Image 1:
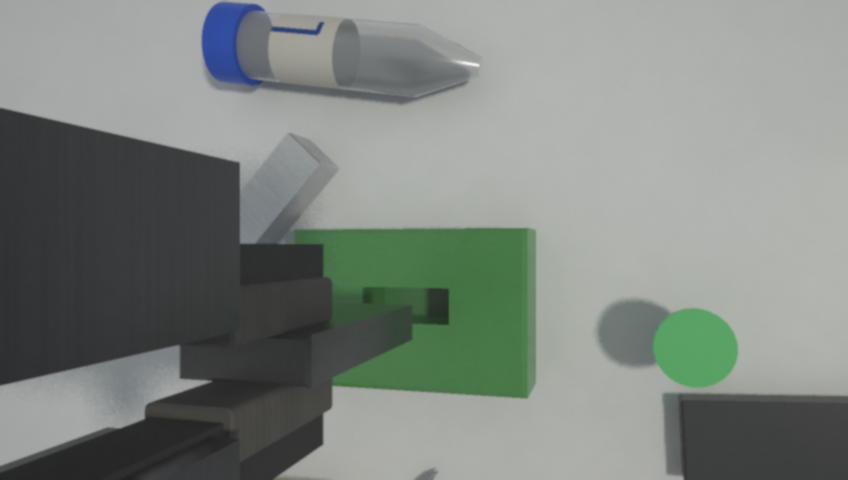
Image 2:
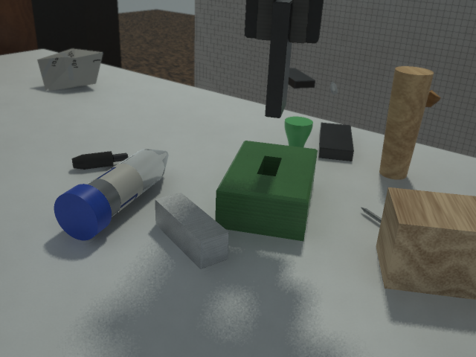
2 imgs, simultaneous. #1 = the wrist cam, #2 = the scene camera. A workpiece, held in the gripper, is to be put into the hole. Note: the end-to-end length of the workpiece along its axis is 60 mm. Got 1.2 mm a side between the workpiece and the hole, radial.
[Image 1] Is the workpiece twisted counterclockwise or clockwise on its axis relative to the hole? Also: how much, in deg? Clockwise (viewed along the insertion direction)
0.0°
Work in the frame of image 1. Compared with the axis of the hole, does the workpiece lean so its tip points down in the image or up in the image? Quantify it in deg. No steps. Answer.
0.0°
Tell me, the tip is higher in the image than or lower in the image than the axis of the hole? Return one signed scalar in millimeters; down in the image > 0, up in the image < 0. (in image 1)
0.9
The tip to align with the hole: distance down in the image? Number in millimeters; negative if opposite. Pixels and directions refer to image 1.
-0.9
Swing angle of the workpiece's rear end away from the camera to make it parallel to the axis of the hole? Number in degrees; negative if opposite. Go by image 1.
0.0
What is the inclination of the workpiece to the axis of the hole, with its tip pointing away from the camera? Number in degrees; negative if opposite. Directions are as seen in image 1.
0.0
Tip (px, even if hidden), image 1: [365, 320]
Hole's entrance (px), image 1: [404, 305]
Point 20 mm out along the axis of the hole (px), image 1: [383, 311]
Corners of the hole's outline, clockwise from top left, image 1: [362, 286], [448, 288], [448, 325], [362, 322]
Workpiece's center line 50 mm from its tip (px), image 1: [270, 349]
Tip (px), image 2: [275, 111]
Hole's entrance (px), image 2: [269, 165]
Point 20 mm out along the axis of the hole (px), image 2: [272, 134]
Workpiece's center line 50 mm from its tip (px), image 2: [283, 20]
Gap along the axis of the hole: 34.4 mm
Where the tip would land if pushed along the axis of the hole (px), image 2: [271, 165]
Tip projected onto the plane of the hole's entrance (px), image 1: [405, 308]
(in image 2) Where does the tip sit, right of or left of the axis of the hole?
Right
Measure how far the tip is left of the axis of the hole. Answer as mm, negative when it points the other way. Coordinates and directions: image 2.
-0.9
